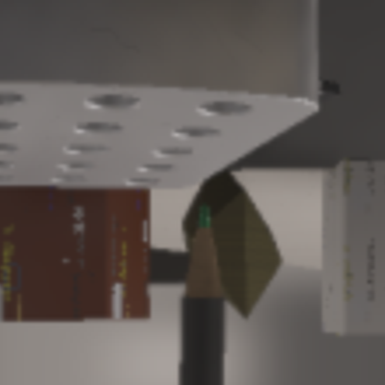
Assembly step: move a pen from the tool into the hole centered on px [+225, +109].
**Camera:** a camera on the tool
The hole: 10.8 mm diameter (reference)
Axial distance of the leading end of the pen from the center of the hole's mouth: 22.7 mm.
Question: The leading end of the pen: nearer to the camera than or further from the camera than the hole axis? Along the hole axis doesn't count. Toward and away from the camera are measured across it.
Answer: nearer
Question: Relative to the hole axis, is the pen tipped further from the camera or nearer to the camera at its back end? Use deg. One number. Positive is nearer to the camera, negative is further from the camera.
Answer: -4
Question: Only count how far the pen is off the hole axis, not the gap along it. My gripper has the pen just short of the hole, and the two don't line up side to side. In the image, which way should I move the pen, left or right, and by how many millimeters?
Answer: Right, 3.9 mm
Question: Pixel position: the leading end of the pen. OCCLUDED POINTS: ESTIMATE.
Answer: (204, 205)
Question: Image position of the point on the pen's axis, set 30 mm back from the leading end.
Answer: (202, 365)
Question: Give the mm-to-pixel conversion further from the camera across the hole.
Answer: 1.2
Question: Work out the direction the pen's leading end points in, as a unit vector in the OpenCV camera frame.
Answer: [0.02, -0.98, -0.17]
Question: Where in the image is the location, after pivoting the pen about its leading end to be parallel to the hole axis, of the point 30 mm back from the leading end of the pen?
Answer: (204, 367)
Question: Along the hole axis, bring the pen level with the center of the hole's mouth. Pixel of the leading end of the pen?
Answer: (205, 88)
